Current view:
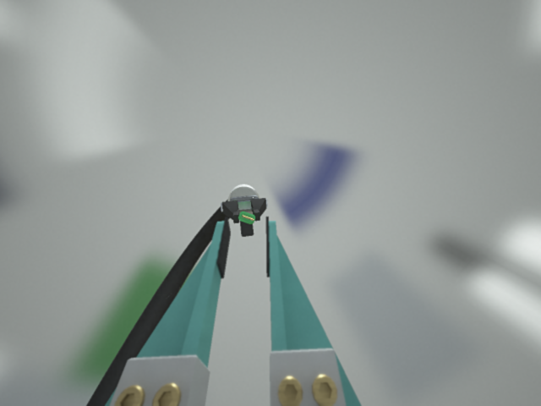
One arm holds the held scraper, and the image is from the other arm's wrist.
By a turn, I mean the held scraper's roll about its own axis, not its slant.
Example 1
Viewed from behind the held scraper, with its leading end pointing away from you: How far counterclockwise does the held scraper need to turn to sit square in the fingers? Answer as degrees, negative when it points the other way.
-26
